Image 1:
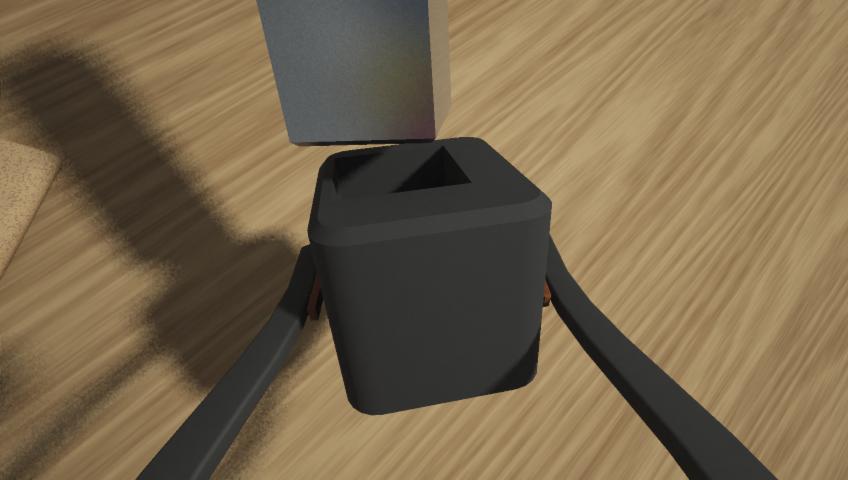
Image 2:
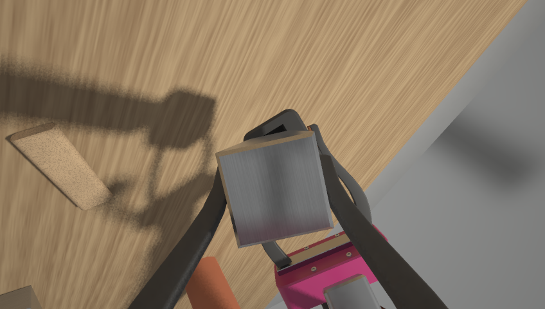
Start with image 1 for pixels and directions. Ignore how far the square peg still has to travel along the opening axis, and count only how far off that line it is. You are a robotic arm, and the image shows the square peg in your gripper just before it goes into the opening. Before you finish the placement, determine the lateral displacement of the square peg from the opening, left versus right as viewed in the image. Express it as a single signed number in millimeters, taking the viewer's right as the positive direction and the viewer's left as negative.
-2.3 mm
